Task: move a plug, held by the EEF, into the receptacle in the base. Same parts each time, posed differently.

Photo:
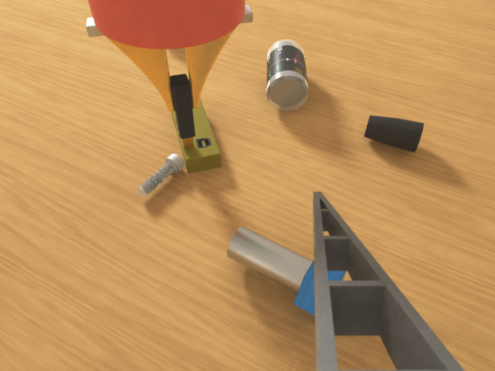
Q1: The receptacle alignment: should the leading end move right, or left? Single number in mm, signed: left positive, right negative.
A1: -11
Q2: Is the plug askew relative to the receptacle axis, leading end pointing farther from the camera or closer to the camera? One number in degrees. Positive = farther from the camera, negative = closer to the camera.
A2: 0
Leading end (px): (188, 146)
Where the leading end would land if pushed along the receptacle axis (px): (188, 147)

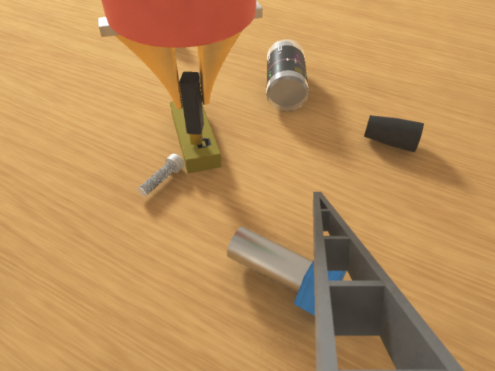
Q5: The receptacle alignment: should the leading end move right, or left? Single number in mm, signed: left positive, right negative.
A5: -5
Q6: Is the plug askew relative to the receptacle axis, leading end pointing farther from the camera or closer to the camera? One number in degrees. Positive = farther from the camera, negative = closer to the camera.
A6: 3
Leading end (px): (197, 141)
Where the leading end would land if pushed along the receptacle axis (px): (197, 143)

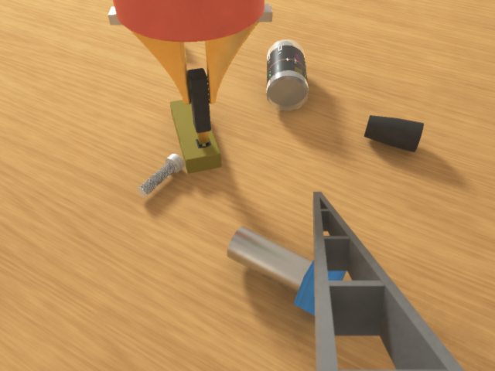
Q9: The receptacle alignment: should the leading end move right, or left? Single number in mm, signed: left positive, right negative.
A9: 0
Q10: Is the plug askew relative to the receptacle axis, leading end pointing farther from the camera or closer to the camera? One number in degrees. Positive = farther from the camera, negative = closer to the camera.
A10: 0
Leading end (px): (203, 140)
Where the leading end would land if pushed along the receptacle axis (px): (203, 142)

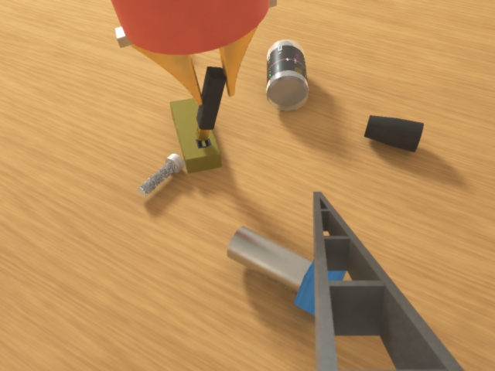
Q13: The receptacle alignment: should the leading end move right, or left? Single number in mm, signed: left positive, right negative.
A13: -1
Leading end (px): (201, 137)
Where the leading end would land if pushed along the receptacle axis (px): (202, 141)
